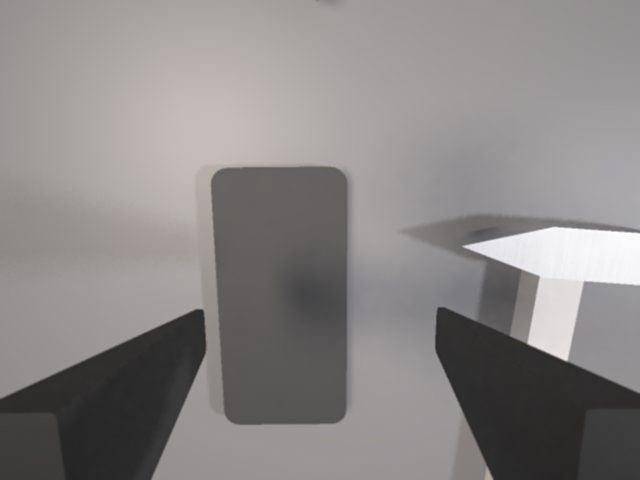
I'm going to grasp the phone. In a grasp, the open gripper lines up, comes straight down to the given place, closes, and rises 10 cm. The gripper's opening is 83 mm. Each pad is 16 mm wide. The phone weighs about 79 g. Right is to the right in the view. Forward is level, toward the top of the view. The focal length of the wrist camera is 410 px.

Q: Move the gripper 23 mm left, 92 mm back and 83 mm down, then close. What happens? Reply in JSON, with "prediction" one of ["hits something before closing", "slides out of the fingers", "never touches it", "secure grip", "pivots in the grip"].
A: {"prediction": "secure grip"}

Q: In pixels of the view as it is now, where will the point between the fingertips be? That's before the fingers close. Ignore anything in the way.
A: (282, 416)
